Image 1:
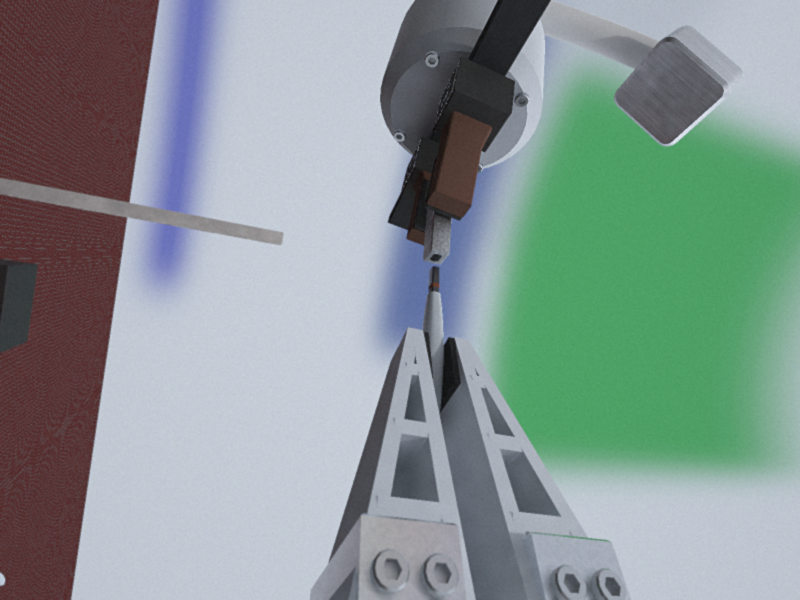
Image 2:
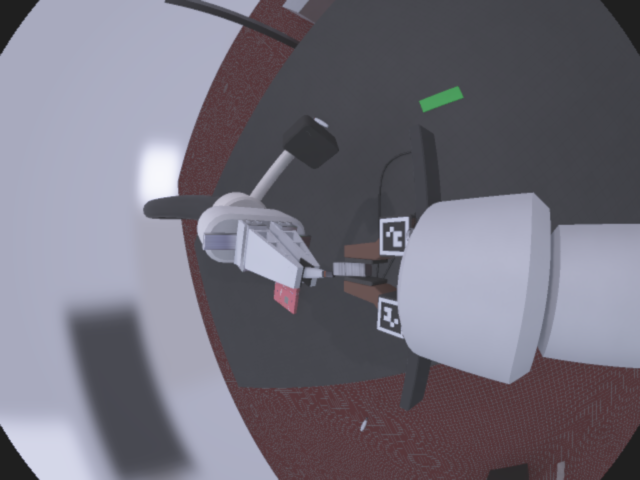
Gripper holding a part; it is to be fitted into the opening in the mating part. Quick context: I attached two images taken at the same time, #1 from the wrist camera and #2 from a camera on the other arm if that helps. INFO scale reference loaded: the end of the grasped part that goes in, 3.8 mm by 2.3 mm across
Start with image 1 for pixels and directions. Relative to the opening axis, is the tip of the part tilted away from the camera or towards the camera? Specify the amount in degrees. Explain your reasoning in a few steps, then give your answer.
If it were straight, the part would be seen about 61° from end-on
It's seen about 61° from end-on
Its rear end leans 61 - 61 = 0°
Answer: 0 degrees
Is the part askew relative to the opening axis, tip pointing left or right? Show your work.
Tip at [434, 269]
20 mm back along its center line: [432, 329]
If it were straight, that would be at [429, 329]
The difference has a component of 2.8 px right
At about 3.48 px/mm, that's 2.8 / 3.48 = 0.8 mm
Its rear end leans asin(0.8 / 20) = 2° that way, so its tip points left
Answer: left
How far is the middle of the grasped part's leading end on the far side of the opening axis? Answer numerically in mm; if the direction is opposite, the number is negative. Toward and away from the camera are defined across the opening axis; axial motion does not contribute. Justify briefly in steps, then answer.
Image 1: tip at [434, 269], opening at [435, 257]
Image 2: tip at [333, 274], opening at [336, 268]
Let g be the gap along the axis, d the offset away from image 1's camera, and s the offset to the right in image 1
s ≈ -0.2 mm
In image 1 it looks 3.4 mm out along the axis: 0.86 g + 0.51 d = 3.4
In image 2 it looks 3.6 mm across the axis (down is positive): 0.97 d - 0.24 s = 3.6
Solving: g = 1.8 mm, d = 3.7 mm
Answer: 3.7
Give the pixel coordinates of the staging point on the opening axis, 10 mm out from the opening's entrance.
[433, 287]
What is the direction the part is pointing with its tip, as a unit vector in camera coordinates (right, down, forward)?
[0.06, -0.91, 0.42]
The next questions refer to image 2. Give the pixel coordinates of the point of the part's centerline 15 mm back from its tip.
[317, 273]
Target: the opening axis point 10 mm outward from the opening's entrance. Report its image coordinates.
[325, 268]
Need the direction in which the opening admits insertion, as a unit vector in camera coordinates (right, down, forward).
[0.63, -0.07, -0.77]
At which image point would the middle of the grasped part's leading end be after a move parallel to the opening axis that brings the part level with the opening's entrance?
[335, 274]
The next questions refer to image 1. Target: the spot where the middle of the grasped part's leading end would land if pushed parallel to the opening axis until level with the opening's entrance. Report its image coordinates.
[434, 263]
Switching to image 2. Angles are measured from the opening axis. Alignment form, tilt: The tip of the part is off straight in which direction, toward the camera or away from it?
The tip is off straight by 2° away from the camera.
